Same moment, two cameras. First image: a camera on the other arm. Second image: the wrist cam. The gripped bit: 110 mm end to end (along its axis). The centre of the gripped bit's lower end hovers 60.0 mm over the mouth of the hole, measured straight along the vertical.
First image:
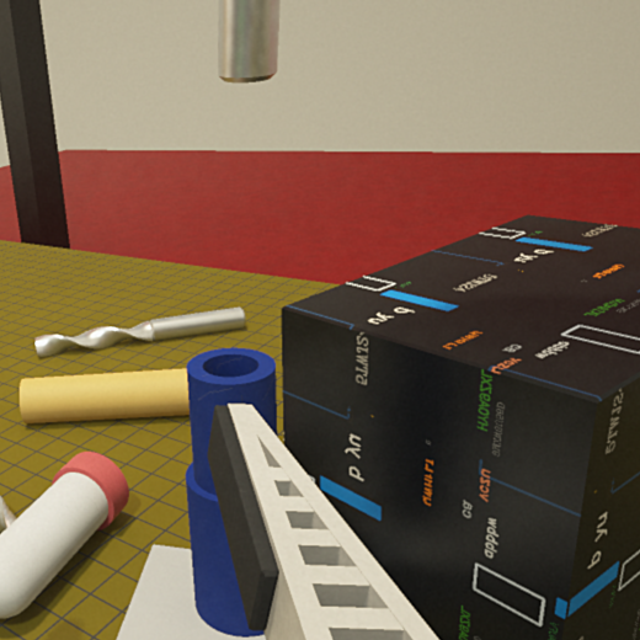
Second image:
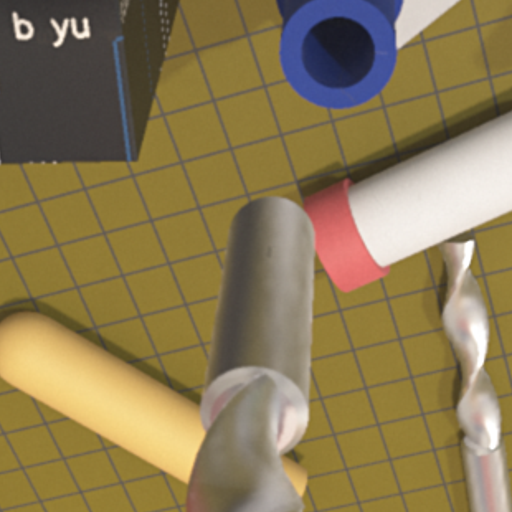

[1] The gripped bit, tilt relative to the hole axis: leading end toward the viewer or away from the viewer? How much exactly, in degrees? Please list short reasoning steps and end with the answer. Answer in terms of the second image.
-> Leading end at [272, 234]
50 mm back along its center line: [253, 422]
If it were straight, that would be at [250, 461]
The difference has a component of 37.6 px toward the viewer
At about 7.5 px/mm, that's 37.6 / 7.5 = 5.0 mm
Its tail end leans asin(5.0 / 50) = 6° that way, so its leading end points away from the viewer
=> away, 6°
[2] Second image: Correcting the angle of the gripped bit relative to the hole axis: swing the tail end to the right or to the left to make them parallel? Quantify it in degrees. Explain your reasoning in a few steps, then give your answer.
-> Leading end at [272, 234]
50 mm back along its center line: [253, 422]
If it were straight, that would be at [250, 461]
The difference has a component of 1.1 px to the right
At about 9.37 px/mm, that's 1.1 / 9.37 = 0.1 mm
Its tail end leans asin(0.1 / 50) = 0° that way
=> 0°
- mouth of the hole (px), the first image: [230, 365]
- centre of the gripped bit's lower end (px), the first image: [247, 79]
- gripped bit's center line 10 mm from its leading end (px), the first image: [248, 25]
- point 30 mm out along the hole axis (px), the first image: [224, 234]
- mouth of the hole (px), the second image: [338, 53]
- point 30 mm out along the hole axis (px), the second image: [335, 132]
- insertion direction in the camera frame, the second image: [0.03, -0.64, 0.77]
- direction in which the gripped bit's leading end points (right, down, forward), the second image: [0.02, -0.56, 0.83]
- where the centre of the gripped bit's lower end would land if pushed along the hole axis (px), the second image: [288, 57]
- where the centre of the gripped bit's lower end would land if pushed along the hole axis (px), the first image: [256, 353]
